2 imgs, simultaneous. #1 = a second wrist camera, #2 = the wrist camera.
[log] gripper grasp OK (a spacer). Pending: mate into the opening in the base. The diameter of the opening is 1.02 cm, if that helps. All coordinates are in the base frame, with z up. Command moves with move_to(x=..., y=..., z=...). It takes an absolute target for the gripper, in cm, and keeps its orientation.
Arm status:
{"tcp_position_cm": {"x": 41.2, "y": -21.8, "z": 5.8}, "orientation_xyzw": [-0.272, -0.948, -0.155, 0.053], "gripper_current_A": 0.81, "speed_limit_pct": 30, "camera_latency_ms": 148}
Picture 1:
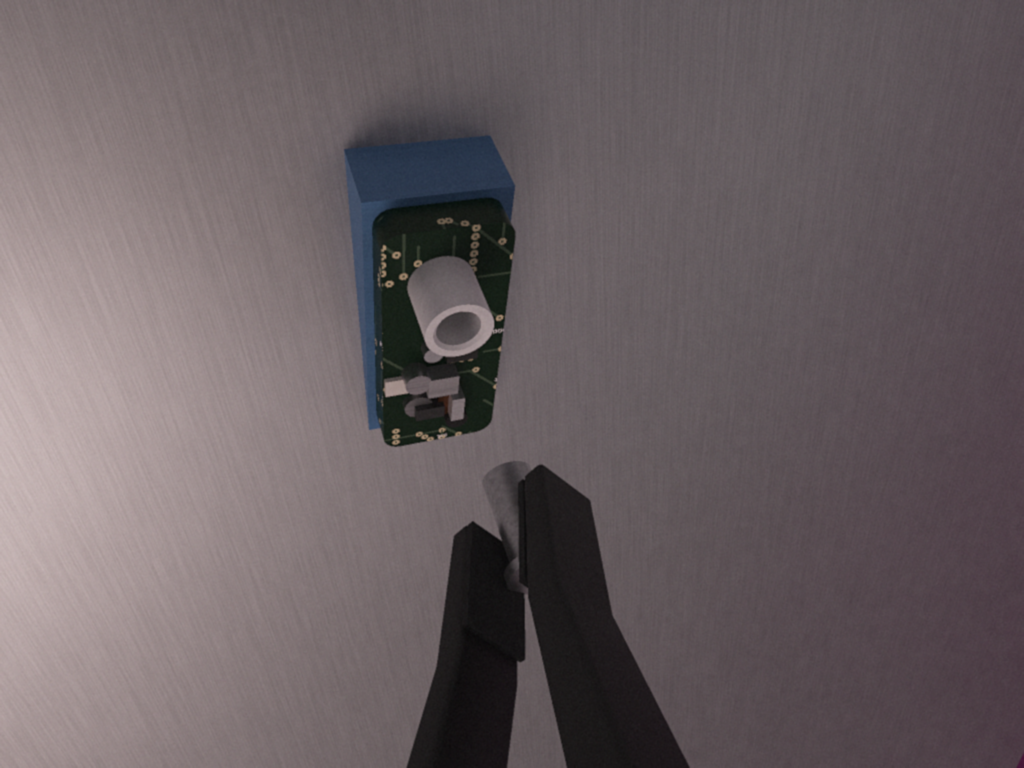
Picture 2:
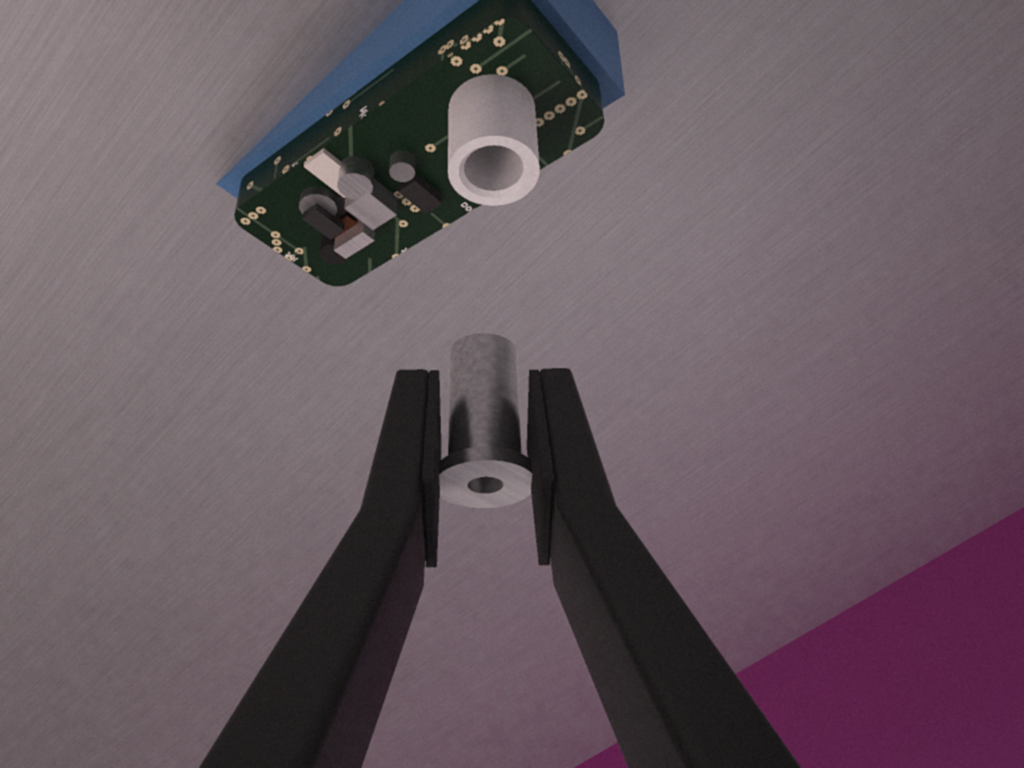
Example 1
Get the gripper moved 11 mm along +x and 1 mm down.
move_to(x=42.3, y=-21.8, z=5.7)
